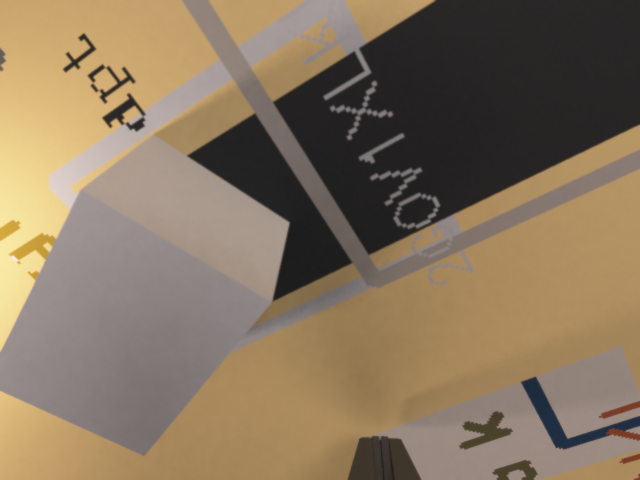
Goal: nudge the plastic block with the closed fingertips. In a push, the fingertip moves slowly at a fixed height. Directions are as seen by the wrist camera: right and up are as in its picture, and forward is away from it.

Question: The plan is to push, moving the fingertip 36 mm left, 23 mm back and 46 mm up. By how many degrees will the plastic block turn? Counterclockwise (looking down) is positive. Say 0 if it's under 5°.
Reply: 36
